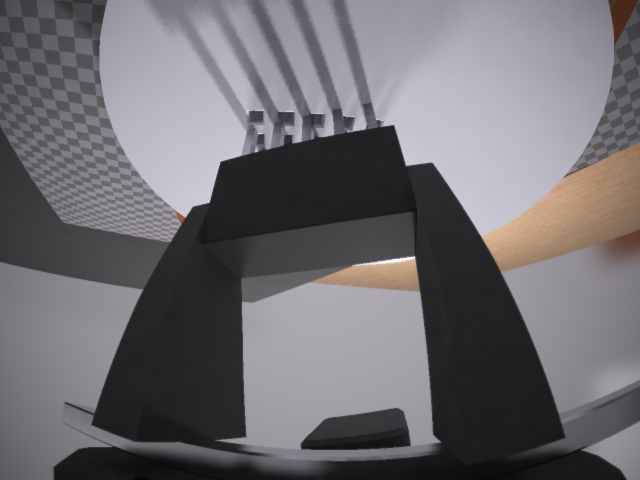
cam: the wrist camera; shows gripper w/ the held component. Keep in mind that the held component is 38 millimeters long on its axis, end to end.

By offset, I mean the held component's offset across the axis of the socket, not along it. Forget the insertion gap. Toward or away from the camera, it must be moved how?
Away from the camera

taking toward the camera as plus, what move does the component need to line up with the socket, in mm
-0.9 mm

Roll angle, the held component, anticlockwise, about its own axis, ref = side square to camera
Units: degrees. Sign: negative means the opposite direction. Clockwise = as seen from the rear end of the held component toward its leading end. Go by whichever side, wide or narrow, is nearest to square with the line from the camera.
16

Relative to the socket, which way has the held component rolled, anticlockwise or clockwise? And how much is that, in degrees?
anticlockwise, 20°

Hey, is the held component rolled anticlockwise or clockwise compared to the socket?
anticlockwise

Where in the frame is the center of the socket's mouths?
(314, 132)

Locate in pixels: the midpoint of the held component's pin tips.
(312, 129)

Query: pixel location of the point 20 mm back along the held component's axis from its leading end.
(311, 182)

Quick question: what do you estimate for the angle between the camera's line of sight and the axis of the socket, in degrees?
38°

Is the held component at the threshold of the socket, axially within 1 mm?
yes

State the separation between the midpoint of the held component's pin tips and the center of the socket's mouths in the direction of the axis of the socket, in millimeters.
0.2 mm

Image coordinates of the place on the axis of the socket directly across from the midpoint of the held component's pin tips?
(314, 132)

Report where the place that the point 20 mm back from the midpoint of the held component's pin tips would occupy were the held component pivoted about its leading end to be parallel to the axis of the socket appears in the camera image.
(311, 182)

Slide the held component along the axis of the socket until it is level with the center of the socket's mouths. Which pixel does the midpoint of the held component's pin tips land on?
(312, 129)
